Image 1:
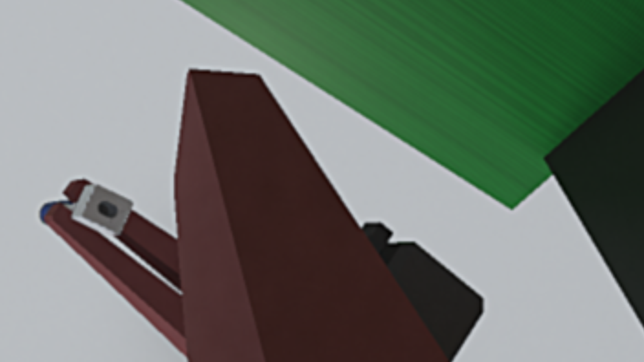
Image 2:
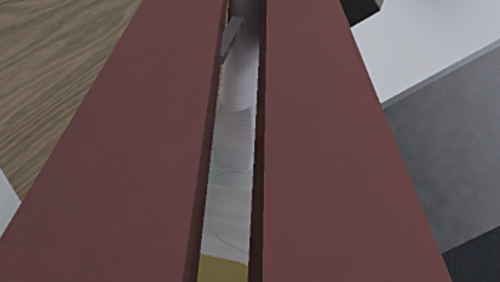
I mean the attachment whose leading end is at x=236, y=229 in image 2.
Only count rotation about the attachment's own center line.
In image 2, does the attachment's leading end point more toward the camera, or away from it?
away

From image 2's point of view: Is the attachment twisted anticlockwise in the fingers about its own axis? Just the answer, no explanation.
no
